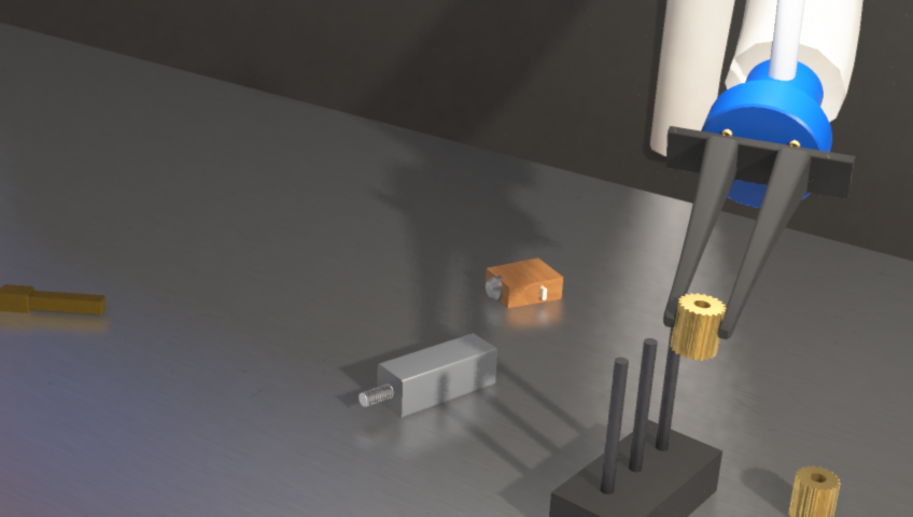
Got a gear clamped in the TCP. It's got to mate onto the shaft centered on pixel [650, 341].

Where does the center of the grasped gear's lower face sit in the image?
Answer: [693, 348]
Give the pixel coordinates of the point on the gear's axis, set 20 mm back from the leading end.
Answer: [701, 309]
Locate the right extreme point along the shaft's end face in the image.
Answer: [657, 342]
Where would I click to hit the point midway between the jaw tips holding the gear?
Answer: [696, 328]
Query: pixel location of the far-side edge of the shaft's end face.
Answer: [651, 338]
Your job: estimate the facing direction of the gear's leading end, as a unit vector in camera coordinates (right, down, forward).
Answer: [-0.09, 0.90, 0.43]
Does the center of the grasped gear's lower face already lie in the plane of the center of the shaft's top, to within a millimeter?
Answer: yes
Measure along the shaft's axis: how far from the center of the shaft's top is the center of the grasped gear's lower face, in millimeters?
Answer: 0.7 mm
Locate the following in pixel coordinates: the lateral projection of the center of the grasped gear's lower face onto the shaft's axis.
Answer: [650, 340]
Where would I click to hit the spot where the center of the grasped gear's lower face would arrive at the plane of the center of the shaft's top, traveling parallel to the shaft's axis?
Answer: [693, 350]
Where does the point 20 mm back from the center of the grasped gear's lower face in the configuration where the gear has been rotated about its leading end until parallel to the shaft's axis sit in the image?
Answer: [698, 309]
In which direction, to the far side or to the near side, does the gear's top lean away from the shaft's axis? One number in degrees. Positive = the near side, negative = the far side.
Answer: 0
